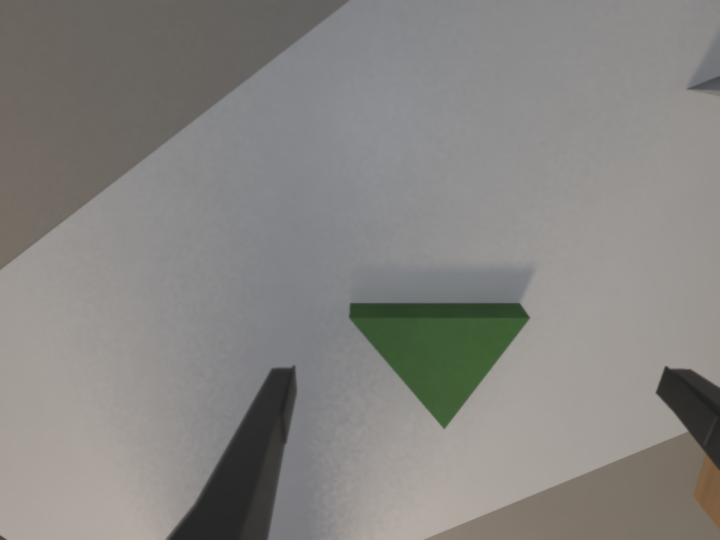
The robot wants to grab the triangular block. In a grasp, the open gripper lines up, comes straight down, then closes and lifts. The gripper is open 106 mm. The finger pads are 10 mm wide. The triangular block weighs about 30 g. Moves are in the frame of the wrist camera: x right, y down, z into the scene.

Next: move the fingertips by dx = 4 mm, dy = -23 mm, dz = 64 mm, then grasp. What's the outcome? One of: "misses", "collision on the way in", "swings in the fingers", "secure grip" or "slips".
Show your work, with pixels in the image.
Open fingertips: (326, 289) and (567, 289)
Their height above the table: 4 mm
Way in: clear.
Between the pads: nothing. They close 4 mm to the side of it.
Answer: misses

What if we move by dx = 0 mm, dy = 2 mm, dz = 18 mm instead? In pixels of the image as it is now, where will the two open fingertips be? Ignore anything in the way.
(304, 371) and (622, 372)

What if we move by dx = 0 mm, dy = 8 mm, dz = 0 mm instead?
(296, 405) and (659, 406)

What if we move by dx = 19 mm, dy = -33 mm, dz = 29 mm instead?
(360, 266) and (655, 266)

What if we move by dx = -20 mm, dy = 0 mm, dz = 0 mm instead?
(229, 378) and (592, 379)

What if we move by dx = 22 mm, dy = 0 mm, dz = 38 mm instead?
(369, 353) and (647, 353)

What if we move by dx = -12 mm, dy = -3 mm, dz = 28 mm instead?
(273, 351) and (570, 352)
